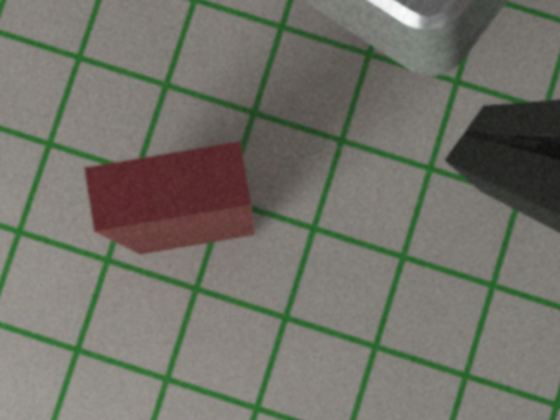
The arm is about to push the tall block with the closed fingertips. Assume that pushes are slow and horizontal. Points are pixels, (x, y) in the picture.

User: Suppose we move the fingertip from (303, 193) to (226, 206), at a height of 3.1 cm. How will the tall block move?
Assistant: It slides along with almost no turn.
